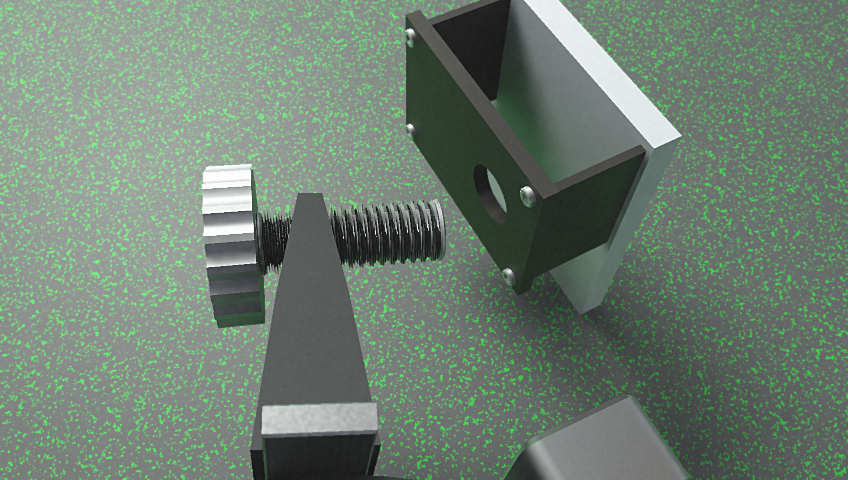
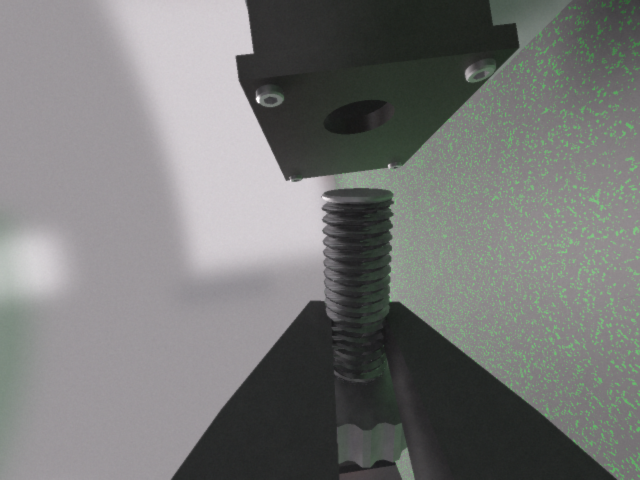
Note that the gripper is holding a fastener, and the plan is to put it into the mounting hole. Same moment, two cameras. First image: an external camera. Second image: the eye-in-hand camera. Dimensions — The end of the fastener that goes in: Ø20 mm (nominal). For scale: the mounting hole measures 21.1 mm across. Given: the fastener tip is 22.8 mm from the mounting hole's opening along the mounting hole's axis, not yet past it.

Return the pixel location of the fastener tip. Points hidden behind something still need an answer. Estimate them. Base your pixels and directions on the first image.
(439, 229)

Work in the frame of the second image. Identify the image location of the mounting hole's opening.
(358, 119)

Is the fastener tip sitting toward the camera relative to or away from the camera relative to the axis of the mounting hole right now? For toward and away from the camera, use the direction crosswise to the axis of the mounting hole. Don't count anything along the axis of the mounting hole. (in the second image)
Toward

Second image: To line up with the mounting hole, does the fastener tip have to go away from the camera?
Yes

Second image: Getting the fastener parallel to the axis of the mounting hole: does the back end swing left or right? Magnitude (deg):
9° right

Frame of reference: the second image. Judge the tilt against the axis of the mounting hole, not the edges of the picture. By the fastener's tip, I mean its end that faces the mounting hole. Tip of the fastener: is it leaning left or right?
Right.

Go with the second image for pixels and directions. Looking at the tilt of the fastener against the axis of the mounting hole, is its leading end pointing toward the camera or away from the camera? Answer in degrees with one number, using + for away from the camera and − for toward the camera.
-18

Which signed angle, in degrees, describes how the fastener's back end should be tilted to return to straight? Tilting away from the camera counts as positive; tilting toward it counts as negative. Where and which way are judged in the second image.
-18°

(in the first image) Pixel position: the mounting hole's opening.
(489, 194)

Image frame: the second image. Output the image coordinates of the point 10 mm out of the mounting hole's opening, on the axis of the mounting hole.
(363, 152)

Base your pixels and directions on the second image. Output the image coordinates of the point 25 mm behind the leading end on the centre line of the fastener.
(356, 276)

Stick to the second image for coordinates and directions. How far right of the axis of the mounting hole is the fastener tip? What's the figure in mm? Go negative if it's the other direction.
-3.2

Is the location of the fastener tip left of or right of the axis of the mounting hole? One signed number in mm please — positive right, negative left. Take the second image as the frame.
-3.2

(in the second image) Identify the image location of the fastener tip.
(357, 192)

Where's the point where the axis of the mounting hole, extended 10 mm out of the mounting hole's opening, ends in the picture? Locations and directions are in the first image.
(463, 205)

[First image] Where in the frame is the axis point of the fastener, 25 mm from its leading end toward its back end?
(360, 236)

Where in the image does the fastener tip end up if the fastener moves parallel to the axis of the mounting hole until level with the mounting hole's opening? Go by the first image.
(502, 201)

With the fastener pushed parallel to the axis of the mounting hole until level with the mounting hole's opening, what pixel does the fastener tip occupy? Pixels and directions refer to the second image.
(345, 109)

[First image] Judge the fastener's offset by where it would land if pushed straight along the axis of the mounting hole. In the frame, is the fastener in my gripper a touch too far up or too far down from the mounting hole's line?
down

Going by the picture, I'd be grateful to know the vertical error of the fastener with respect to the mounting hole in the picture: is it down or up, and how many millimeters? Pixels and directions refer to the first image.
Down, 3.9 mm
